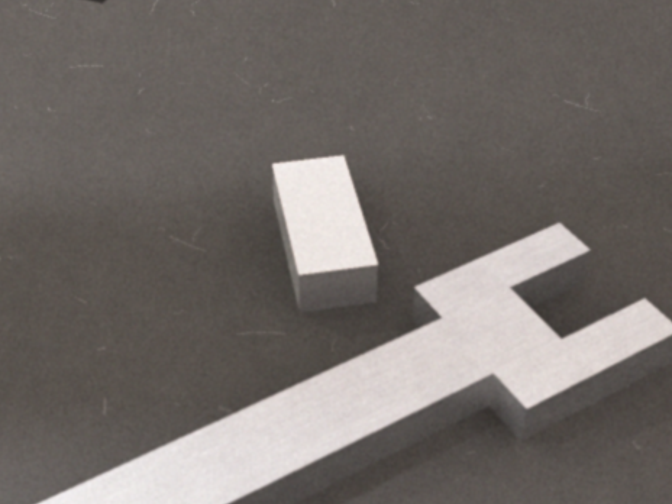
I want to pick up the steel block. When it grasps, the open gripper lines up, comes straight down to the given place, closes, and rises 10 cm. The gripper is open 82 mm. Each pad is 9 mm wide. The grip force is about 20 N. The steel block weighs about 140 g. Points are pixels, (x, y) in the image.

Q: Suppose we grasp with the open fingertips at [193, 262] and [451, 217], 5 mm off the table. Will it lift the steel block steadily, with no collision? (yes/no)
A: yes
